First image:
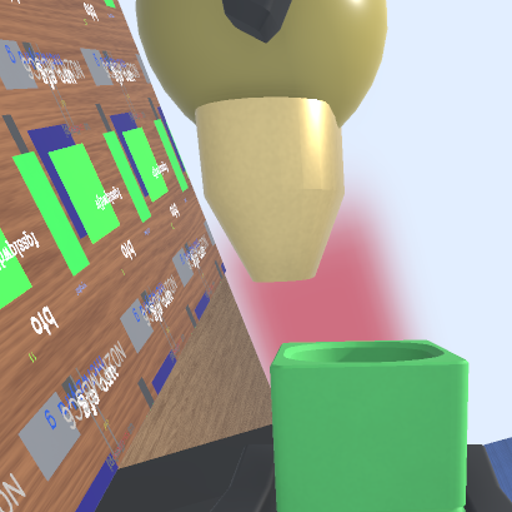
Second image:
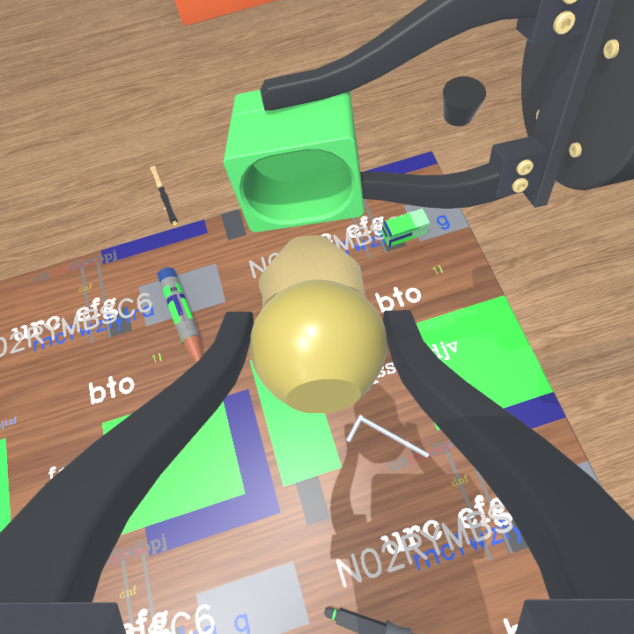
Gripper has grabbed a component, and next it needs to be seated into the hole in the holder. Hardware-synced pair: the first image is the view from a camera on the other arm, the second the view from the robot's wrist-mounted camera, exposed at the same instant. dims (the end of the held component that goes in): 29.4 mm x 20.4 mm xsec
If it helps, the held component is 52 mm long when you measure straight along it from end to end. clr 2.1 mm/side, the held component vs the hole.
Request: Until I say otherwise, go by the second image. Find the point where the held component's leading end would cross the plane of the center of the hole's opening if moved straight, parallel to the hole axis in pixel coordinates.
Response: (308, 220)
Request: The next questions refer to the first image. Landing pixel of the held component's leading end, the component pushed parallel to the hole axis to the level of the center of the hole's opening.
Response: (287, 352)
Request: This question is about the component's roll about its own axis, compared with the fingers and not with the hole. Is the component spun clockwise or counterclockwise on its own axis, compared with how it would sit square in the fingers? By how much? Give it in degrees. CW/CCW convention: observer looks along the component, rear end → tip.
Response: counterclockwise, 2°
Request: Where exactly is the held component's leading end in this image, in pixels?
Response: (284, 278)
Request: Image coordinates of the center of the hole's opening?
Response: (362, 350)
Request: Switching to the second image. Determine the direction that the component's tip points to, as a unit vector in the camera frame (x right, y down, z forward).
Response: [-0.08, -0.81, 0.58]
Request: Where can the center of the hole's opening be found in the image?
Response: (297, 189)
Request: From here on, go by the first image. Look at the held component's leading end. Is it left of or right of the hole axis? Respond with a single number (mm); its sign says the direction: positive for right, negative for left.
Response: -12.6
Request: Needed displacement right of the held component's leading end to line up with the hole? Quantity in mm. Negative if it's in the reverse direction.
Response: +12.6
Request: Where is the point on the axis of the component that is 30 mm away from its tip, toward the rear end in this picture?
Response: (268, 73)
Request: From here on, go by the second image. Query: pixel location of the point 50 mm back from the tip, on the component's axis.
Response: (323, 391)
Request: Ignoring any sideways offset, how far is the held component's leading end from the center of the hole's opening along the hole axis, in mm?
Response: 12.1 mm
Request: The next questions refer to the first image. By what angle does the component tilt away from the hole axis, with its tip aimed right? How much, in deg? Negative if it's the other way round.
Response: +2
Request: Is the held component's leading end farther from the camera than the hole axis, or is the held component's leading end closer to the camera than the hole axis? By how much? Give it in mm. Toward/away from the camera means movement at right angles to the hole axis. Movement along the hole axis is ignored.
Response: closer, 1.1 mm
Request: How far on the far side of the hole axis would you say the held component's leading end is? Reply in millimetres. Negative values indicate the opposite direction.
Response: -1.1
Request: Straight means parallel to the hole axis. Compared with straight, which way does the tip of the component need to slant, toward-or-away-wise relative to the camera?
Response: Toward the camera
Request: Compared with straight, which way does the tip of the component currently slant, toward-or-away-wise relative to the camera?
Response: Away from the camera
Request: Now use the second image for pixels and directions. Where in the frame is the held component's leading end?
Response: (308, 246)
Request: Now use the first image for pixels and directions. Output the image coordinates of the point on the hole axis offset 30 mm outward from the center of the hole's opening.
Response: (359, 162)
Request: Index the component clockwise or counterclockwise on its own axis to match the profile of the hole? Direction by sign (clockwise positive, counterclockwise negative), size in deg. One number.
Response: -8
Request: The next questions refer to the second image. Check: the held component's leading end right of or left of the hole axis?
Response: right
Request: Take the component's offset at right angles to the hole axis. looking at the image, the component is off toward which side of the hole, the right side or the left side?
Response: the right side
